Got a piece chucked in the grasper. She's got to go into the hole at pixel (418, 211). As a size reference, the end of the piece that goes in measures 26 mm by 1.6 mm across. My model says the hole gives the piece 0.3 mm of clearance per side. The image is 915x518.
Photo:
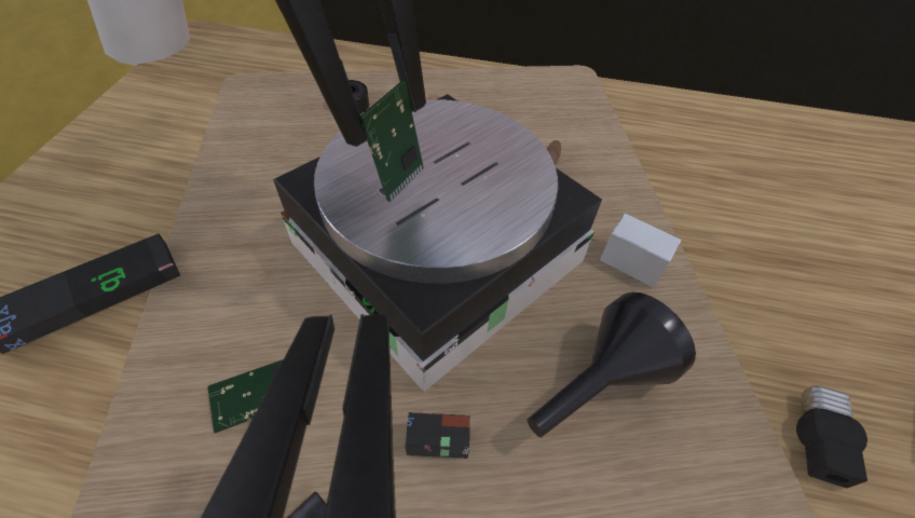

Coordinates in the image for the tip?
(405, 184)
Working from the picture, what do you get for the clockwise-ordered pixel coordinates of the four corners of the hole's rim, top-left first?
(395, 222), (436, 197), (439, 200), (398, 225)
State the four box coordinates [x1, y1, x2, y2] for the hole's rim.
[395, 197, 439, 225]
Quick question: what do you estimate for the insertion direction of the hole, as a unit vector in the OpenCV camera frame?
[-0.03, 0.61, 0.79]
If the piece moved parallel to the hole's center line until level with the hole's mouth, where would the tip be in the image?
(407, 201)
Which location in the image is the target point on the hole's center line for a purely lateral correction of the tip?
(417, 194)
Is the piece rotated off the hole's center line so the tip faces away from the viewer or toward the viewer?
away
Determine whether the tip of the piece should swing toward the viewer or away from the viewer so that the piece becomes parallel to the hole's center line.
toward
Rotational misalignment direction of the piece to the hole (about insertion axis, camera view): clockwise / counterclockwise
counterclockwise
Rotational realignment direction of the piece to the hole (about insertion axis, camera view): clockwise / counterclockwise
clockwise
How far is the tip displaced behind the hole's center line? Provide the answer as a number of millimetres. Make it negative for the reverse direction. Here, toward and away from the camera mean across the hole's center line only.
6.9
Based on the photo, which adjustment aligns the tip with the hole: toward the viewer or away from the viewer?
toward
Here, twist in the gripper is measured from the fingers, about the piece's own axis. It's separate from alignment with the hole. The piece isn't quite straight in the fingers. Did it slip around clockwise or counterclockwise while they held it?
It slipped around counterclockwise, 5 degrees.
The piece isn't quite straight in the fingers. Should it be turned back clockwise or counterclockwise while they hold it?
It should be turned back clockwise, 5 degrees.
